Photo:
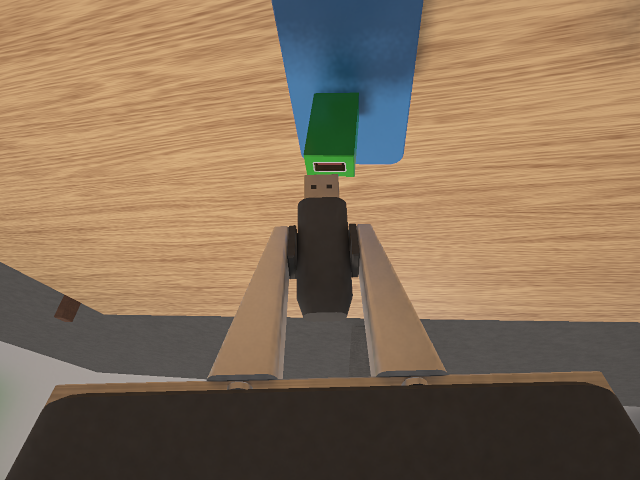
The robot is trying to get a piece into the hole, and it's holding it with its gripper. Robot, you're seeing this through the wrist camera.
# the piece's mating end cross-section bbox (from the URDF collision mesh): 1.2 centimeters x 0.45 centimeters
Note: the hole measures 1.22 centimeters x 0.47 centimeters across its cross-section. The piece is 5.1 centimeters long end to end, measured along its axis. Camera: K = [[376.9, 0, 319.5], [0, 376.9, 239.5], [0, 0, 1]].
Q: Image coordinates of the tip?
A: (321, 178)
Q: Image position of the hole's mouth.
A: (329, 166)
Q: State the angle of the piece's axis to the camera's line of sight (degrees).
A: 49.1 deg
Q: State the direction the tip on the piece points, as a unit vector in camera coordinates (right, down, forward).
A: [-0.02, -0.85, 0.52]
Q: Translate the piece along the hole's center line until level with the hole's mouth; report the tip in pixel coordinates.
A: (325, 147)
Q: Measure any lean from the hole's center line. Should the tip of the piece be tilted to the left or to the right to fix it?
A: The tip should be tilted to the right.
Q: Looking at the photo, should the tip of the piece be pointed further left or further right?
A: It should be pointed further right.
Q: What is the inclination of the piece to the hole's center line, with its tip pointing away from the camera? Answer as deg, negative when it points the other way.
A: 1.0
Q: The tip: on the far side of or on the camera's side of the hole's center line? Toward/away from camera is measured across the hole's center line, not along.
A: Camera's side
